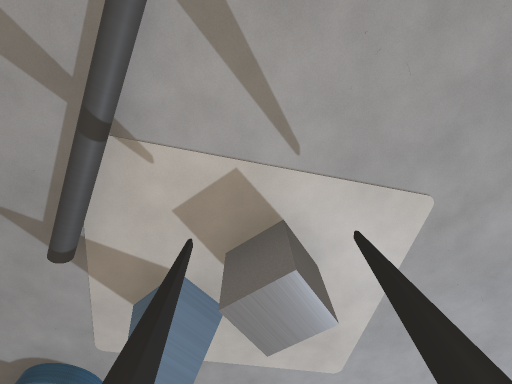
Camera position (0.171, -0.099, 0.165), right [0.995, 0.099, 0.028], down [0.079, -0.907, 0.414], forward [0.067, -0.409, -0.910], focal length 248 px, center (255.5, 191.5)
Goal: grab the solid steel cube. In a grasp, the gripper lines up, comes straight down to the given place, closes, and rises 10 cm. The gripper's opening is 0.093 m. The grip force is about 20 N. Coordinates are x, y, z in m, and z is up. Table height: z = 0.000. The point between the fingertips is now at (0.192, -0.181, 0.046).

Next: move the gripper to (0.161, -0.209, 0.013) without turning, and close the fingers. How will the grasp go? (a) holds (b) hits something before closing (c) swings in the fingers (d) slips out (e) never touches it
b

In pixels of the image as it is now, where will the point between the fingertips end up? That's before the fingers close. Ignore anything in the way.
(222, 241)

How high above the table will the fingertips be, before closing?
0.013 m

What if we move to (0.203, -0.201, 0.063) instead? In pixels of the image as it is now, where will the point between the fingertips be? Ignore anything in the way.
(290, 287)

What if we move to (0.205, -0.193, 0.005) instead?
(282, 220)

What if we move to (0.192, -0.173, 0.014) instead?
(270, 201)

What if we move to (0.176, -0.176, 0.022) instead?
(245, 208)
